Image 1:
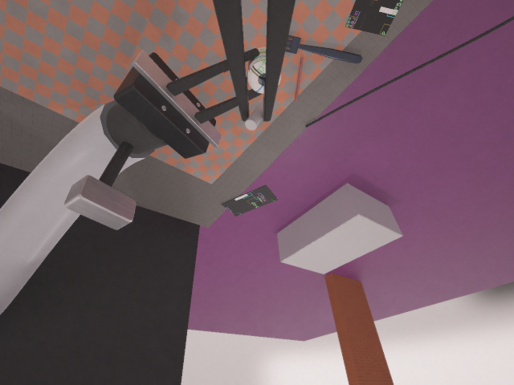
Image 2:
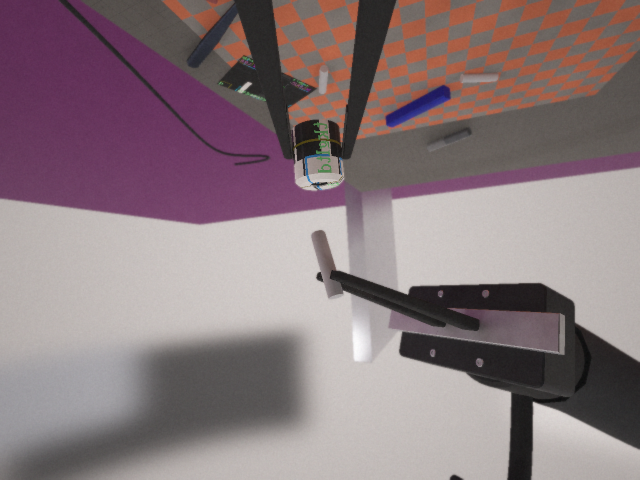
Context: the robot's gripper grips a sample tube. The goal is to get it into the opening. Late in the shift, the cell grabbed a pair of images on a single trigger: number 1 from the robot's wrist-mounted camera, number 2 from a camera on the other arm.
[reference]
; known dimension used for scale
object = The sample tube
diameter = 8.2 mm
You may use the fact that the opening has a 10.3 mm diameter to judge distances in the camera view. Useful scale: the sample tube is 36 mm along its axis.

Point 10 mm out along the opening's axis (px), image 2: (321, 202)
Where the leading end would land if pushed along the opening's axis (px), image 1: (266, 83)
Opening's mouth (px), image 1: (264, 79)
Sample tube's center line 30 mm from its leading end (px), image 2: (332, 284)

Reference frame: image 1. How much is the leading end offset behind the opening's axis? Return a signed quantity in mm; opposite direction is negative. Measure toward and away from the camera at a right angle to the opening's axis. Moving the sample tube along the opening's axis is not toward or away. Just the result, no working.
+3.1

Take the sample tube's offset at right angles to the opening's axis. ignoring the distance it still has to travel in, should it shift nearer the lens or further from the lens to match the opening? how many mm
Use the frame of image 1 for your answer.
nearer the lens, 3.1 mm
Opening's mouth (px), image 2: (319, 184)
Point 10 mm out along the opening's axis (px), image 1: (264, 85)
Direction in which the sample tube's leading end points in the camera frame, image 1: [0.34, -0.70, 0.62]
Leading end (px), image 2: (317, 233)
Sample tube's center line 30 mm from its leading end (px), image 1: (254, 120)
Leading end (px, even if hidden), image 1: (267, 99)

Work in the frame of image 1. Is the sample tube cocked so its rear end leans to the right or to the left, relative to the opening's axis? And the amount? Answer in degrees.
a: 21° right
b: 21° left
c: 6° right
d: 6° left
b
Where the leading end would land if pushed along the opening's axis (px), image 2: (313, 185)

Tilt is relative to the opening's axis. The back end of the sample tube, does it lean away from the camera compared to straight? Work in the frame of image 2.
No

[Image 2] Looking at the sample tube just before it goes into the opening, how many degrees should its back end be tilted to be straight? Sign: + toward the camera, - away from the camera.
-18°

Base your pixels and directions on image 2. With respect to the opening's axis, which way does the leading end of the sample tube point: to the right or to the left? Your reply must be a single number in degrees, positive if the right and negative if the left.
-10

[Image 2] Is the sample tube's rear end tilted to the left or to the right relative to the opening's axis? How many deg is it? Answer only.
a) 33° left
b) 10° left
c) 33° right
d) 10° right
d
